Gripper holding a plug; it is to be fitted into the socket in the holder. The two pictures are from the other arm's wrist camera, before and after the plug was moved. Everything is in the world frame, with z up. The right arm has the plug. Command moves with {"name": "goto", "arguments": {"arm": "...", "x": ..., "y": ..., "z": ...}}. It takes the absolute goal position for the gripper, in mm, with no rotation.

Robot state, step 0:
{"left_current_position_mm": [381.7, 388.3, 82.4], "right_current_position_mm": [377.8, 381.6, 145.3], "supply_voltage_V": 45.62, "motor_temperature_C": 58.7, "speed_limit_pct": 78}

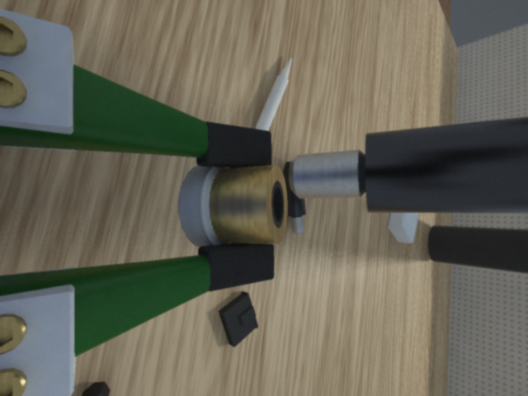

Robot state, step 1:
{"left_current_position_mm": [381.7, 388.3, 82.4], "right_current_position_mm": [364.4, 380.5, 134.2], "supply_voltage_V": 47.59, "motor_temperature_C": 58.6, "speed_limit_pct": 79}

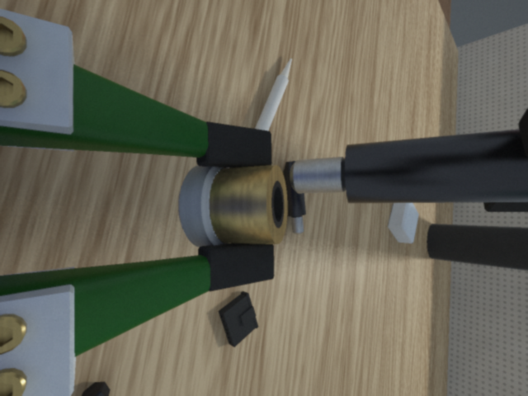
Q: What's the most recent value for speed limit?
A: 79%

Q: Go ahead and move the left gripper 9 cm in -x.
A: {"name": "goto", "arguments": {"arm": "left", "x": 291.7, "y": 388.3, "z": 82.4}}
